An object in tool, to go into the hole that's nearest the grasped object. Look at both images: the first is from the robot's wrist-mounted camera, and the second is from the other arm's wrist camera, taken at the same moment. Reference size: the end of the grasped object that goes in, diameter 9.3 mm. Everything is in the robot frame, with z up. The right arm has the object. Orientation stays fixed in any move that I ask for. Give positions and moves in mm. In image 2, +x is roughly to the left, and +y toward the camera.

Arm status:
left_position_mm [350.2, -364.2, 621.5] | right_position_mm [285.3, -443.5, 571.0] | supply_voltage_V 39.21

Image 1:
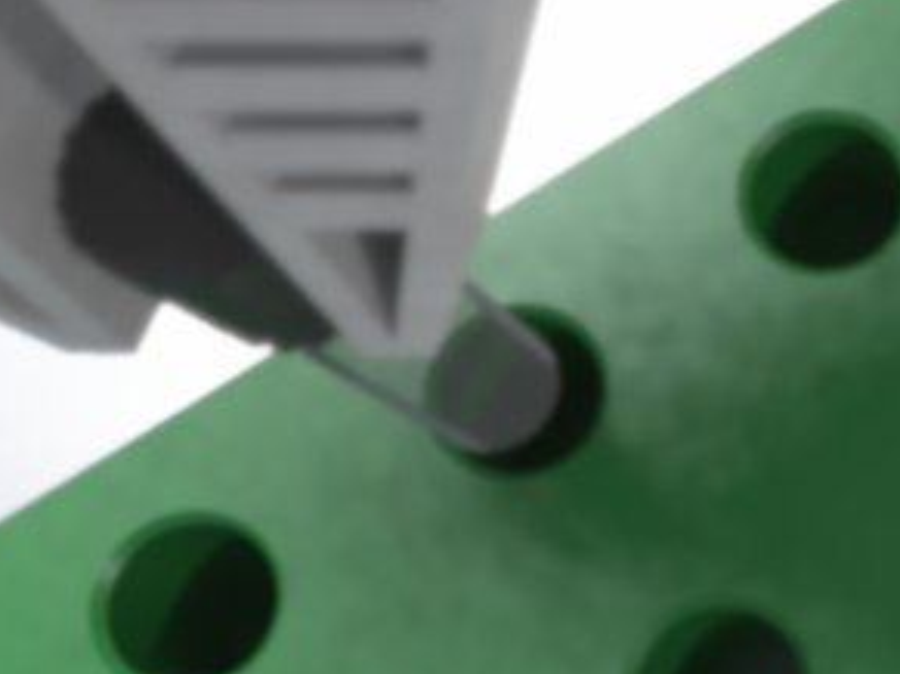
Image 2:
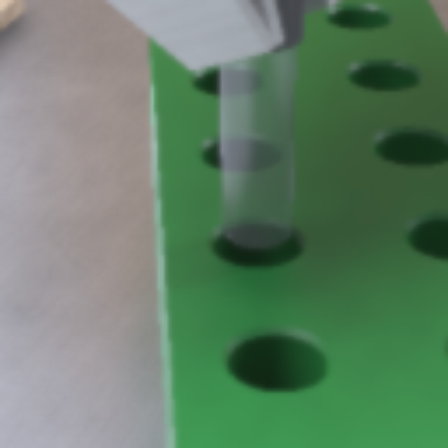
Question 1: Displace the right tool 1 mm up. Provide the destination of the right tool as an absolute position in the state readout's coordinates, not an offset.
[285.3, -443.5, 572.0]
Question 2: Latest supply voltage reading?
39.21 V
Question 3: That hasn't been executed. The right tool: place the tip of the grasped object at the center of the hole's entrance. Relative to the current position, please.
[0.0, -0.8, -2.0]
